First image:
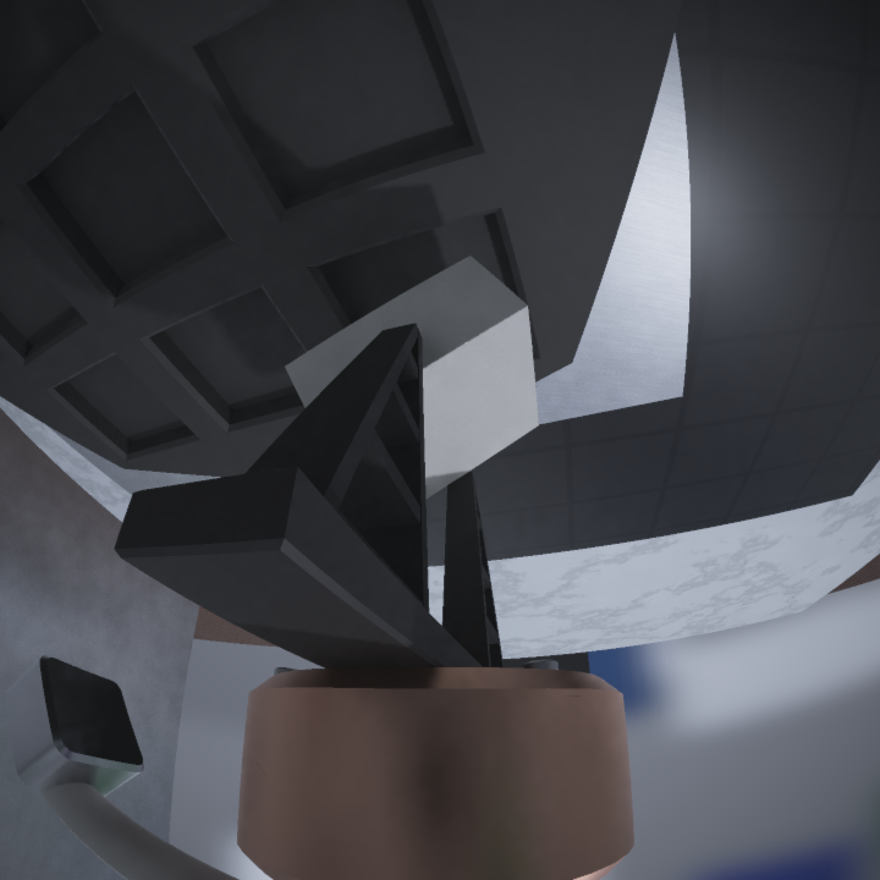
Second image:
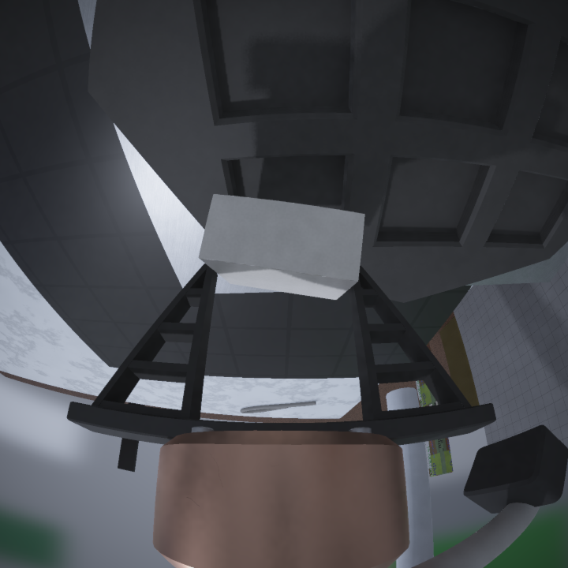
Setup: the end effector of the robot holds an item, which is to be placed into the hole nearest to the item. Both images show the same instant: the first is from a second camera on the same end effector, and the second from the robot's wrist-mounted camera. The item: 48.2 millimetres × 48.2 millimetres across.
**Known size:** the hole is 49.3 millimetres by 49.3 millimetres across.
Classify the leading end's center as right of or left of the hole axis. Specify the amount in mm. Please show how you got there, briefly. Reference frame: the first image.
Leading end at [407, 371], hole at [432, 313]
Gap along the axis ≈ 21.5 mm
Pushed straight in, it lands at [411, 319]
Its miss has a component of 20.5 px left
Scale that way ≈ 3.5 px/mm
Offset = 20.5 / 3.5 = 5.9 mm
So: 5.9 mm left
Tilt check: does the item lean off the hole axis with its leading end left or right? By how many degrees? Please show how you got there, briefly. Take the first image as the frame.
Leading end at [407, 371]
20 mm back along its center line: [447, 424]
If it were straight, that would be at [403, 432]
The difference has a component of 43.9 px right
At about 4.33 px/mm, that's 43.9 / 4.33 = 10.1 mm
Its back end leans asin(10.1 / 20) = 30° that way, so its leading end points left
So: 30° left
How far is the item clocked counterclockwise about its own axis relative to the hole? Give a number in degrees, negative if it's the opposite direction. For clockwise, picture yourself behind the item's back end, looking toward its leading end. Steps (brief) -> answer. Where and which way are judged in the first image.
Across its leading end, its midline runs from [328, 421] to [485, 324]
Matched to the hole, that would run from [330, 424] to [484, 320]
So it's rolled about 4° clockwise
So: -4
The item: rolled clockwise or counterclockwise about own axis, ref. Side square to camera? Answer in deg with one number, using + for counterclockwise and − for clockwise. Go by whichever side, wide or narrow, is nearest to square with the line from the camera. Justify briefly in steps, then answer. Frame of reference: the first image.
Across its leading end, its midline runs from [328, 421] to [485, 324]
Square to the camera, that would run from [334, 427] to [482, 316]
So it's rolled about 8° clockwise
So: -8
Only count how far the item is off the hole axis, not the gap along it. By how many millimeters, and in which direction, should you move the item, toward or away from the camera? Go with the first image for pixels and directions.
2.7 mm toward the camera
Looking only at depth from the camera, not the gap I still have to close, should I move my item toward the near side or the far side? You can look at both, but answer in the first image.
Toward the near side.
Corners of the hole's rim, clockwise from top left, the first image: [316, 270], [495, 215], [533, 355], [386, 388]
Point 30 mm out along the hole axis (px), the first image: [430, 389]
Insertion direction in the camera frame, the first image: [0.00, -0.79, 0.61]
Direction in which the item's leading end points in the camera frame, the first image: [-0.50, -0.70, 0.51]
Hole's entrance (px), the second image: [290, 207]
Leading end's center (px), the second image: [289, 227]
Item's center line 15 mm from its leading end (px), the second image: [283, 265]
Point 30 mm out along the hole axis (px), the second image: [290, 255]
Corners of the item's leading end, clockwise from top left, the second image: [213, 193], [364, 213], [342, 253], [238, 238]
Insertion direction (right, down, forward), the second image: [0.00, -0.79, 0.62]
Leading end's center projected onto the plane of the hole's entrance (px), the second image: [288, 195]
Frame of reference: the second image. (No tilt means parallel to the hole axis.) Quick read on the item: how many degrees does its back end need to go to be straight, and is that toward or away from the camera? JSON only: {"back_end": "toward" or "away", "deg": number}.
{"back_end": "toward", "deg": 29}
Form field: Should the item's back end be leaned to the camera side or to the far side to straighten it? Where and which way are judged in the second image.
The back end should be leaned 29° to the camera side.
